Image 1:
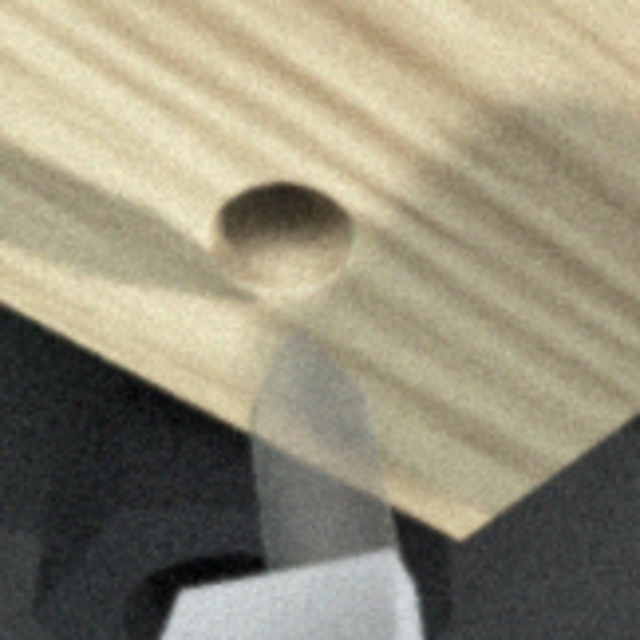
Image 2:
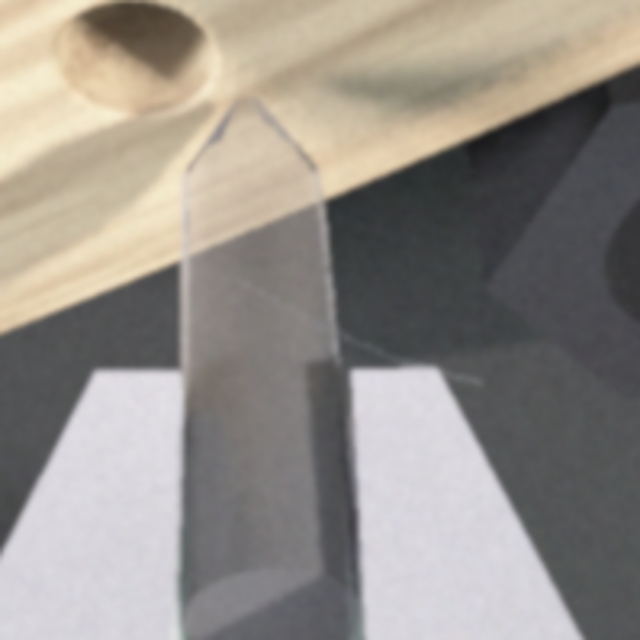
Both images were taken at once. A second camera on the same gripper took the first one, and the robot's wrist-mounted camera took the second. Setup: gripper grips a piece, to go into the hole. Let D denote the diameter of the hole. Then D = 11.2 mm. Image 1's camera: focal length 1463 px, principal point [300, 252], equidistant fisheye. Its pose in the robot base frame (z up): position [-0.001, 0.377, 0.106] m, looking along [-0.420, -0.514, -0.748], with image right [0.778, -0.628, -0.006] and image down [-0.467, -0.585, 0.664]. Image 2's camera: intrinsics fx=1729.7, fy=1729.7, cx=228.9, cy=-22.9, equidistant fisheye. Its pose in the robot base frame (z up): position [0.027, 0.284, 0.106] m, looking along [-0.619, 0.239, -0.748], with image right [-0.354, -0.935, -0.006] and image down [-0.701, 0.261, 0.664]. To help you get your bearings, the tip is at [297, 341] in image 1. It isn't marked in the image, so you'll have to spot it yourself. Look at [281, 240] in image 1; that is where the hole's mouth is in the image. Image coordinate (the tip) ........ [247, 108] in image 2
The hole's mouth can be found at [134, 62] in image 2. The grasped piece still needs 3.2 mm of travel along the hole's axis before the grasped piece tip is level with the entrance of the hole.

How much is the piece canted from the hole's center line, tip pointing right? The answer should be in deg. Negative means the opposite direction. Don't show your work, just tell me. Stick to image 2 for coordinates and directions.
-1.5
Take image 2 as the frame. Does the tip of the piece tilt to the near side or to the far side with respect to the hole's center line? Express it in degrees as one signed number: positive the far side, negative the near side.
+6.7
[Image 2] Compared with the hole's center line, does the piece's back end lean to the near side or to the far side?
Near side
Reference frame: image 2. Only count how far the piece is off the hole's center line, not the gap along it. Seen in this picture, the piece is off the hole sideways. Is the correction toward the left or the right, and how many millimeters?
Toward the left, 8 mm
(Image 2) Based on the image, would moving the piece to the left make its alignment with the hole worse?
No
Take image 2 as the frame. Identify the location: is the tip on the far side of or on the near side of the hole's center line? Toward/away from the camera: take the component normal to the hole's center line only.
Far side
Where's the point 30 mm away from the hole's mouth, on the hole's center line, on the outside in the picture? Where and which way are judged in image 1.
[274, 551]
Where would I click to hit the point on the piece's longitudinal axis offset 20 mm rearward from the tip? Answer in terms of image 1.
[329, 538]
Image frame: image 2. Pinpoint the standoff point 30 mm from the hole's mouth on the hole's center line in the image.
[112, 423]
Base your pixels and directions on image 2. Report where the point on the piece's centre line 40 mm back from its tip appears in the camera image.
[271, 592]
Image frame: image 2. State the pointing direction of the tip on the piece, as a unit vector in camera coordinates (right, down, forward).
[-0.02, -0.57, 0.82]
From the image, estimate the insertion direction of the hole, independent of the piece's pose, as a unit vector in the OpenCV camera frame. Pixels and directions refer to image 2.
[0.01, -0.66, 0.75]
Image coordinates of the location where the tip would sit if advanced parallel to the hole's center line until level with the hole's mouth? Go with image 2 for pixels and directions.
[247, 75]
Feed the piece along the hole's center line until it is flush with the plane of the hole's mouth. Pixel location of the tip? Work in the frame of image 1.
[297, 313]
